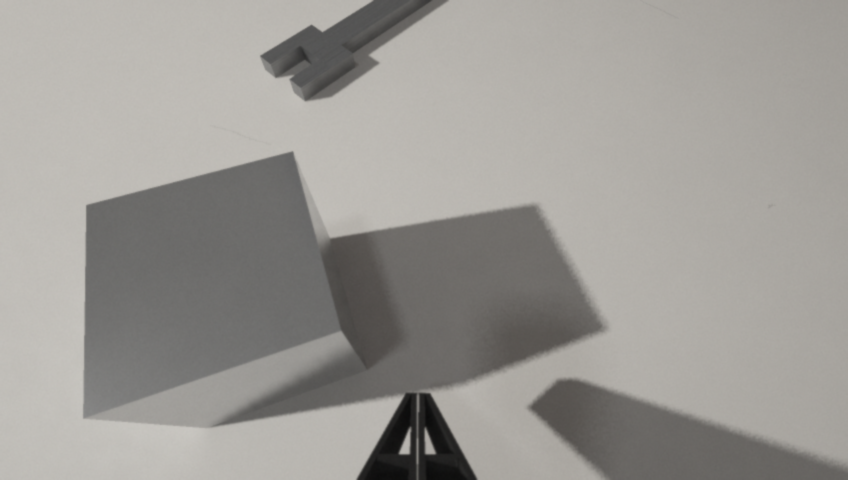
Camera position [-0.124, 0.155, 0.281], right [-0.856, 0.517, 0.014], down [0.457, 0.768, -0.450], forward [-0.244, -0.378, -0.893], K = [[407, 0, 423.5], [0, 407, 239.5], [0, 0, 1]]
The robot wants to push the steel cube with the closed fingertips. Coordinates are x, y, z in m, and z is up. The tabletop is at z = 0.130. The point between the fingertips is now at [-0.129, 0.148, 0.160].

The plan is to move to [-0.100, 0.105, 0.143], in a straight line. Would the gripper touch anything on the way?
Yes

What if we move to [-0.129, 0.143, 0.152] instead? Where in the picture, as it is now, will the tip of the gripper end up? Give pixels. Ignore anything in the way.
[409, 395]
